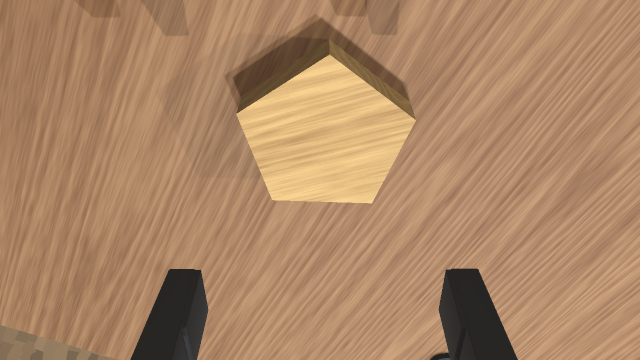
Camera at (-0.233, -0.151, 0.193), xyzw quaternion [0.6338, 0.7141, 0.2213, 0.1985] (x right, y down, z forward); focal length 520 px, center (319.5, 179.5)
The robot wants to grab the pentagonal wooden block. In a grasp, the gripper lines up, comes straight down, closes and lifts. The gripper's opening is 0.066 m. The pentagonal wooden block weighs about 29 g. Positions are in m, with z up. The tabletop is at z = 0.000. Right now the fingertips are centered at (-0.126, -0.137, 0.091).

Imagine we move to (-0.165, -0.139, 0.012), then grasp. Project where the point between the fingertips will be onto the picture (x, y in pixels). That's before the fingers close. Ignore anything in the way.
(331, 53)

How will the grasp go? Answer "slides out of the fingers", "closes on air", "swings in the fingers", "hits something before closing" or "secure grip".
slides out of the fingers
